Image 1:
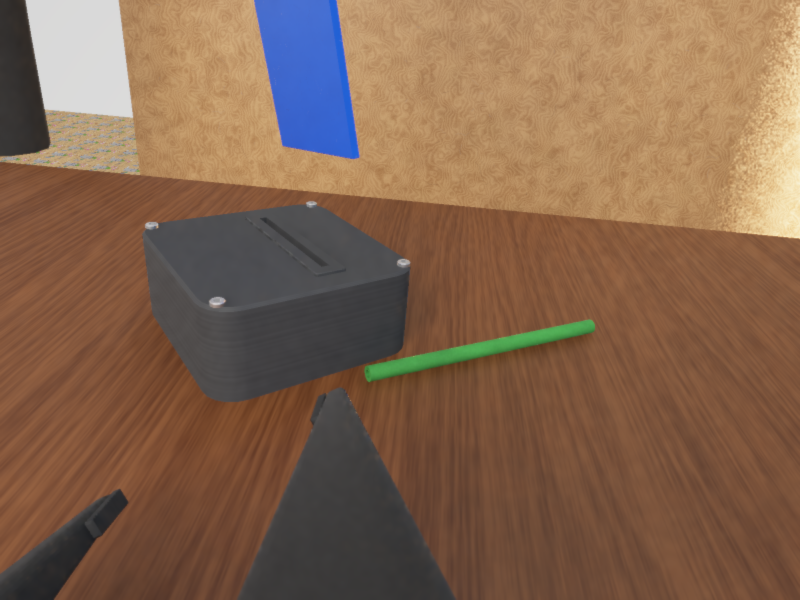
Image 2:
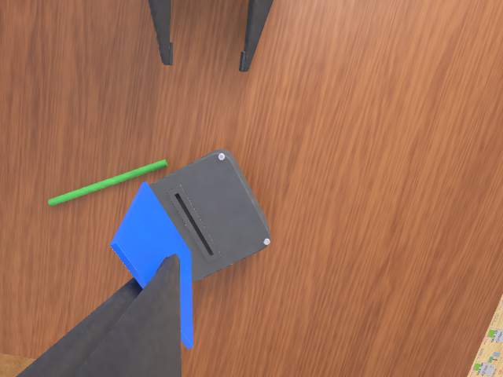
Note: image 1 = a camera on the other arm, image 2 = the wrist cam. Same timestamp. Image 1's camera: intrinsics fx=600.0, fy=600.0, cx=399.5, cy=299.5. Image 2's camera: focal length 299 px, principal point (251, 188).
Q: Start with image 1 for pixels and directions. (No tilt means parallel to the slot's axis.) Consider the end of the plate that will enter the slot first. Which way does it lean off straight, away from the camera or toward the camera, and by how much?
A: Toward the camera, 5°

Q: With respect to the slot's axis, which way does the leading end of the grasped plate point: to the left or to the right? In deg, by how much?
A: right, 11 degrees

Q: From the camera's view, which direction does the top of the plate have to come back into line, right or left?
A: Right

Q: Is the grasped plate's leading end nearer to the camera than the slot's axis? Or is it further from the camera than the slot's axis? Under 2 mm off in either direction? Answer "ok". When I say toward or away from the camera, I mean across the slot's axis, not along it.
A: nearer

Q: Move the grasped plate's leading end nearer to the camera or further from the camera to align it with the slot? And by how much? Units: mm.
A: further, 18.6 mm

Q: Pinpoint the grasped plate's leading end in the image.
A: (317, 151)

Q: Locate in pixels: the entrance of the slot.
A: (291, 239)

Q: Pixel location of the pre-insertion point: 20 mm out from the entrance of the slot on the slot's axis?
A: (291, 192)

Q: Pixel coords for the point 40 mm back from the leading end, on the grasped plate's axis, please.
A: (295, 28)

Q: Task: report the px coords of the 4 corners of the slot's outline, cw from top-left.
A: (259, 218), (266, 217), (329, 265), (321, 266)

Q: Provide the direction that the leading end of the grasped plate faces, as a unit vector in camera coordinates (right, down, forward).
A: [0.12, 0.91, 0.40]

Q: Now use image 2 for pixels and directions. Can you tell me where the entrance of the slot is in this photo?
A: (194, 225)

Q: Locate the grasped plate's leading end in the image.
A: (167, 219)

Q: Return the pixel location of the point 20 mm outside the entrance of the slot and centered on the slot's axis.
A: (190, 234)

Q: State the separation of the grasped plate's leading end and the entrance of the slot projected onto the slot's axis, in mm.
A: 41.1 mm

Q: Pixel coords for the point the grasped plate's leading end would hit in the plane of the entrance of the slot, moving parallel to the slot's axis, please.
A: (181, 202)

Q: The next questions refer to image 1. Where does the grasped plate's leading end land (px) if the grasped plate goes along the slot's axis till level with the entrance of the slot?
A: (315, 258)

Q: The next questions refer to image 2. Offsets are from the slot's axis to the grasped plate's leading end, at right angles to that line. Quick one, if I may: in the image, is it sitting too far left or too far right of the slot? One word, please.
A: left

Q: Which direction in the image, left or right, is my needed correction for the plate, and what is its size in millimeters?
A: Right, 9.6 mm
